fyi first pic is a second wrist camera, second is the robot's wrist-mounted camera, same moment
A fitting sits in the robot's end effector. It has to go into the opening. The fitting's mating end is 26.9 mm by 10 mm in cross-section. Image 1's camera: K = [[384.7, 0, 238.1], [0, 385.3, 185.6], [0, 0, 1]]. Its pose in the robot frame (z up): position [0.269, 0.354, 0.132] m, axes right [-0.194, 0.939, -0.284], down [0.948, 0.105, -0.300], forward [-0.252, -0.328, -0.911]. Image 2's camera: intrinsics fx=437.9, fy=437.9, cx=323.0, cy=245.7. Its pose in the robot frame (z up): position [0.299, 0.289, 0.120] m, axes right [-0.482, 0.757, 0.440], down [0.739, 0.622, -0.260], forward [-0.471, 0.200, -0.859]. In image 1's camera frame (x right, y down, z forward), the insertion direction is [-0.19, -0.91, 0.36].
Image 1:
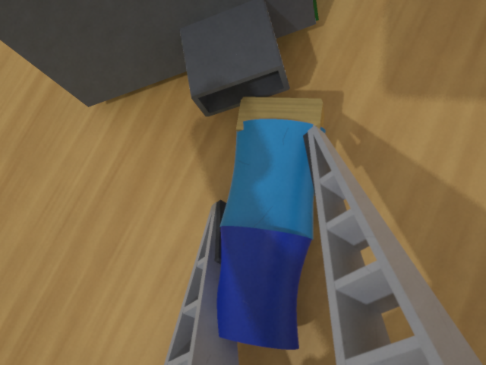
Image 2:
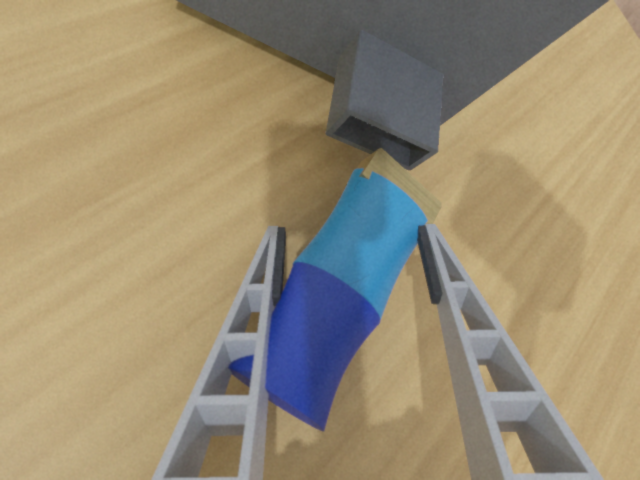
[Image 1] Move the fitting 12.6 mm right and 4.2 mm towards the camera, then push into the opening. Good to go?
No. That move goes the wrong way. Tilt the fitting's back end 21.0 degrees right and 5.5 degrees towards the camera, pivoting on its tip. Shift the fitting 12.6 mm left and 4.2 mm towards the camera. Then slide it straight in.
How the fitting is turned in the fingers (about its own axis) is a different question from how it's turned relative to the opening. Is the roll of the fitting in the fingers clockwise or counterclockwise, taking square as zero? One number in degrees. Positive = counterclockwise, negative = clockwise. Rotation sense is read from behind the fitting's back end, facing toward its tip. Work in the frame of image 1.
-30.3
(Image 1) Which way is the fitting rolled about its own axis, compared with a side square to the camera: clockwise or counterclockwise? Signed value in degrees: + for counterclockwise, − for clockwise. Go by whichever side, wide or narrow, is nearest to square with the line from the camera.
12.5
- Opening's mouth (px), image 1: (241, 93)
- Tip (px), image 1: (283, 104)
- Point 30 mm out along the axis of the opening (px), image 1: (260, 173)
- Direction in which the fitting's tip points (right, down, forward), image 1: [0.16, -0.97, 0.21]
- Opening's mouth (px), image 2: (381, 142)
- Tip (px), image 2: (402, 180)
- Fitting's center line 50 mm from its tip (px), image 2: (325, 313)
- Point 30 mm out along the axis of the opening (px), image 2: (370, 235)
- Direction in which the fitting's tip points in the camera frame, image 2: [0.49, -0.77, 0.42]
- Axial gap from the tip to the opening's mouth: 5.8 mm
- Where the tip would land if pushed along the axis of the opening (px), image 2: (404, 165)
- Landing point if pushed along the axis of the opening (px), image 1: (279, 89)
